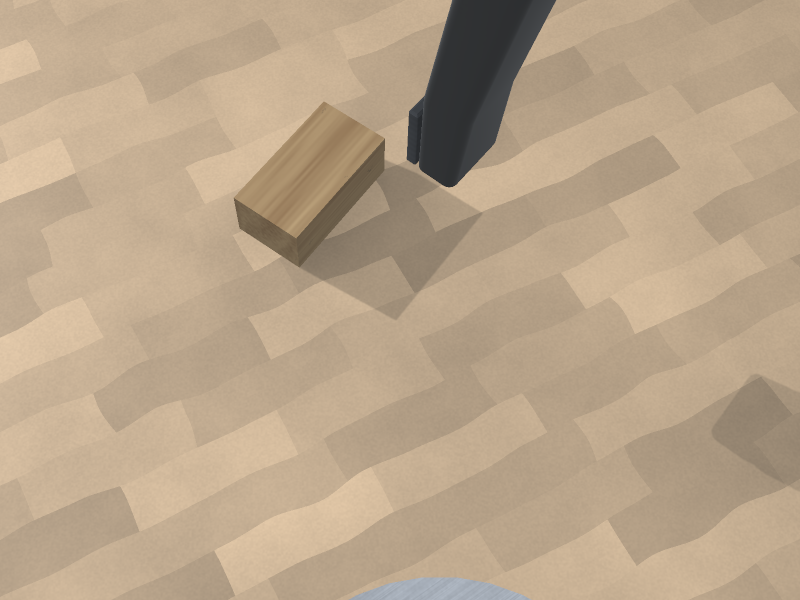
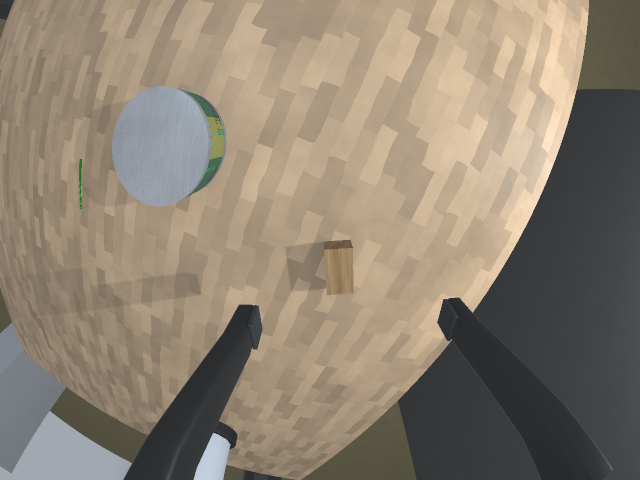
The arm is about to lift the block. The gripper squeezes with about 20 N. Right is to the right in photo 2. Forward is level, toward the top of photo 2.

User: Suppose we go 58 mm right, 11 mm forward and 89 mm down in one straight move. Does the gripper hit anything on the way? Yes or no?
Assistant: Yes
